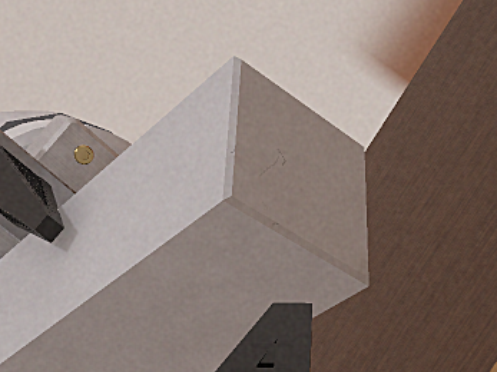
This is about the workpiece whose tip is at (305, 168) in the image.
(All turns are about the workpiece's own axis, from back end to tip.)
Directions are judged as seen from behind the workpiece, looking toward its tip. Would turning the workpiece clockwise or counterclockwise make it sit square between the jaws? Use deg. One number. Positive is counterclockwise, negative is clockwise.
15.2
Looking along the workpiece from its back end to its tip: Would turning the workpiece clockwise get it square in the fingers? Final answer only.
No
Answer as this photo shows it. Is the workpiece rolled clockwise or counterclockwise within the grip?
Counterclockwise
